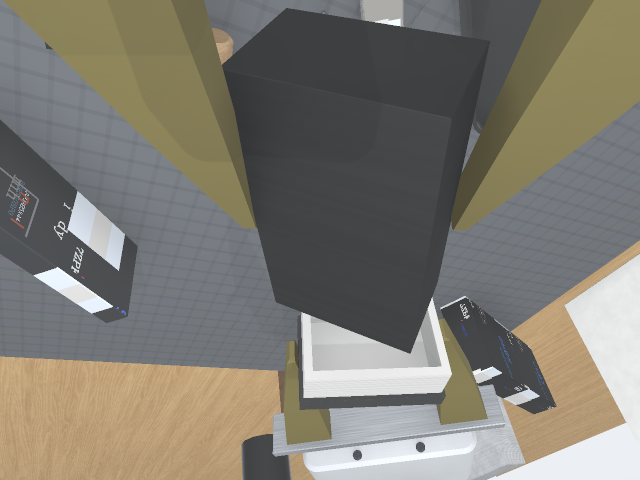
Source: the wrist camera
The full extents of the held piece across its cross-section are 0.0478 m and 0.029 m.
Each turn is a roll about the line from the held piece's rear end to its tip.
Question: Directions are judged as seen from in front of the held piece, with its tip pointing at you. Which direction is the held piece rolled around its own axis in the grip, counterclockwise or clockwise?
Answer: Counterclockwise
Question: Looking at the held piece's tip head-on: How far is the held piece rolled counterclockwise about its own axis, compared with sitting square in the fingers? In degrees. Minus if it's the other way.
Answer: 24
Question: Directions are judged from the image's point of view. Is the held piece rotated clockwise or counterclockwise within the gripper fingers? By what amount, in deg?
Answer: Clockwise, 24°
